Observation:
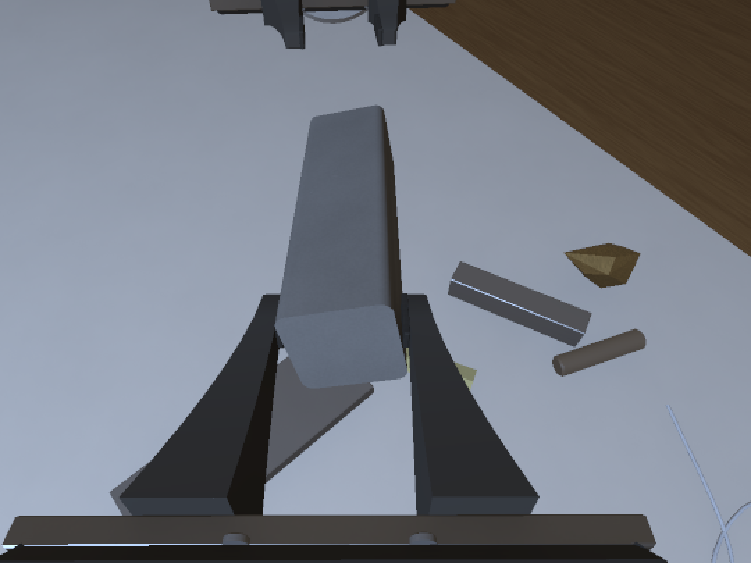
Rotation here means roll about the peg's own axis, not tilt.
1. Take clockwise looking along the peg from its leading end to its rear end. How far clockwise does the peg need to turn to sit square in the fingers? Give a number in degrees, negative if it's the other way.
-11.1
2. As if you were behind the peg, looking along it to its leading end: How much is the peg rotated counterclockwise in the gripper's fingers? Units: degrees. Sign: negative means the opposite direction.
11.1
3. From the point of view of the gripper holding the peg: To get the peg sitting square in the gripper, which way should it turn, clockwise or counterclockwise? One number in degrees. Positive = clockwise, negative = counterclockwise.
11.1
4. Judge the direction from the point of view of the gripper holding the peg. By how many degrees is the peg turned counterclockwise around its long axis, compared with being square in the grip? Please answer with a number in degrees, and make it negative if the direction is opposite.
11.1
